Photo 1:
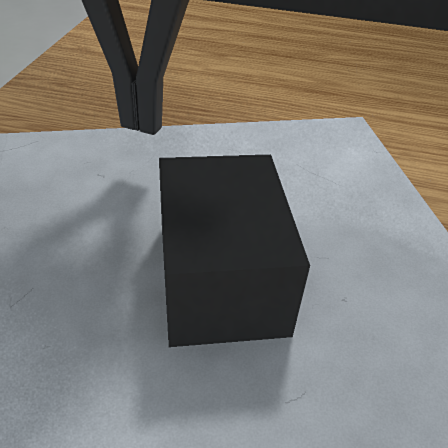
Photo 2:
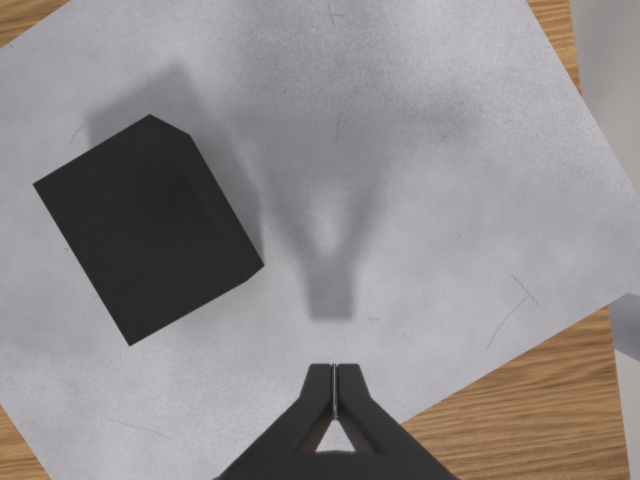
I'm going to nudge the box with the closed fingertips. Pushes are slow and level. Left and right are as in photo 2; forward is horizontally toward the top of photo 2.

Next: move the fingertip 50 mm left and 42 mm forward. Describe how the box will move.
It slides along with almost no turn.

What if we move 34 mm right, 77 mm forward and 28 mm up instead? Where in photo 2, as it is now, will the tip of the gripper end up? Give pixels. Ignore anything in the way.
(448, 165)

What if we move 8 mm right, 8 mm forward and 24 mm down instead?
(351, 336)

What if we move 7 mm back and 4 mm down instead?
(334, 389)

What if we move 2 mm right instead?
(338, 375)

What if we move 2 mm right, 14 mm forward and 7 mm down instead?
(339, 335)
